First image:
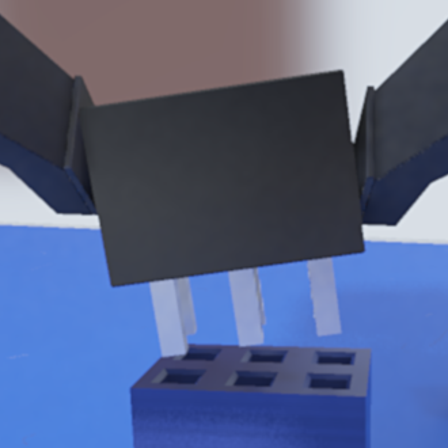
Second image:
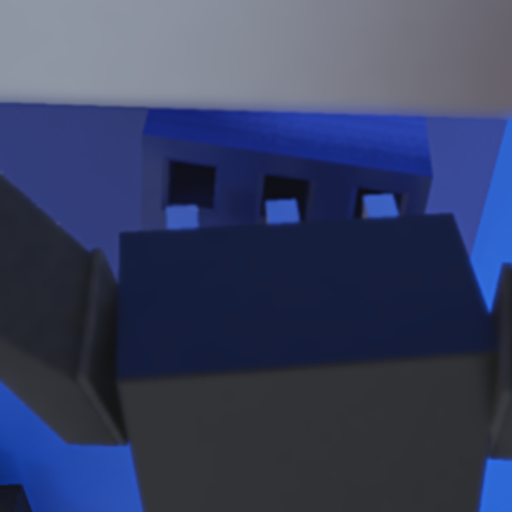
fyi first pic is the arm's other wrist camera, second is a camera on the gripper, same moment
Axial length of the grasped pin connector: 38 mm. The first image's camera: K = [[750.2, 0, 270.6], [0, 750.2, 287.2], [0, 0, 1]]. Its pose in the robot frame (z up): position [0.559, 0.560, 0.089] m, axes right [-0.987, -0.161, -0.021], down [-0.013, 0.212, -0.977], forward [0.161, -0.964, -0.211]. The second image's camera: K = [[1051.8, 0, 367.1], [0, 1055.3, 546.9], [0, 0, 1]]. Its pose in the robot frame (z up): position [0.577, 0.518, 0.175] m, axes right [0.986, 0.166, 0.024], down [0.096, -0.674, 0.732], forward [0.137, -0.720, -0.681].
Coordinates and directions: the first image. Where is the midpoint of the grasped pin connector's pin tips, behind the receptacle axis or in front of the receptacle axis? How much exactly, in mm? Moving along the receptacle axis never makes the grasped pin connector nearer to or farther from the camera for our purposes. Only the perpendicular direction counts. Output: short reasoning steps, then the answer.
The first image: leading end at (253, 332), receptacle at (259, 366)
The second image: leading end at (283, 256), receptacle at (280, 242)
Let g be the gap along the axis, d the offset away from the first image's camera, and s the offset to the right in the first image
s ≈ -0.8 mm
In the first image it looks 5.6 mm out along the axis: 0.95 g + 0.31 d = 5.6
In the second image it looks 1.7 mm out along the axis: 0.52 g + 0.85 d + 0.12 s = 1.7
Solving: g = 6.5 mm, d = -1.9 mm
=> in front, 1.9 mm
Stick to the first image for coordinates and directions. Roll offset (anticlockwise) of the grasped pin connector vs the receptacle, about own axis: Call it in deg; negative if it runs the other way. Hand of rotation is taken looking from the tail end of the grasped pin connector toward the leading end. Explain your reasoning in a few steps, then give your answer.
Across its leading end, its midline runs from (170, 343) to (337, 321)
Matched to the receptacle, that would run from (172, 340) to (337, 324)
So it's rolled about 8° anticlockwise
=> +8
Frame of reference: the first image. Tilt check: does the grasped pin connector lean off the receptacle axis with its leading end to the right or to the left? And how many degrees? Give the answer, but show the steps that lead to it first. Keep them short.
Leading end at (253, 332)
30 mm back along its center line: (225, 146)
If it were straight, that would be at (248, 144)
The difference has a component of 23.0 px to the left
At about 6.46 px/mm, that's 23.0 / 6.46 = 3.6 mm
Its tail end leans asin(3.6 / 30) = 7° that way, so its leading end points to the right
=> right, 7 degrees
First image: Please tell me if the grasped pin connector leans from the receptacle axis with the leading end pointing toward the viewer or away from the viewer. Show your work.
If it were straight, the grasped pin connector would be seen about 74° from end-on
It's seen about 76° from end-on
Its tail end leans 76 - 74 = 2° away from the viewer, so its leading end points toward the viewer
=> toward
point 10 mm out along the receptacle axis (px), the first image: (257, 308)
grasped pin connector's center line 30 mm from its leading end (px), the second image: (307, 411)
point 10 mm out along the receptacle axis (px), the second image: (277, 285)
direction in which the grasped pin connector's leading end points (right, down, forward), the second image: [-0.14, -0.74, 0.66]
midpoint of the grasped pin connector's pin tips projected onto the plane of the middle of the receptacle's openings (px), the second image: (284, 229)
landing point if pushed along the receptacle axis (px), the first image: (254, 370)
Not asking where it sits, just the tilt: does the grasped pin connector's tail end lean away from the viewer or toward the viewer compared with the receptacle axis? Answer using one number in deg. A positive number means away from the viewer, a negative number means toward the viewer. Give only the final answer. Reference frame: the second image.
+1
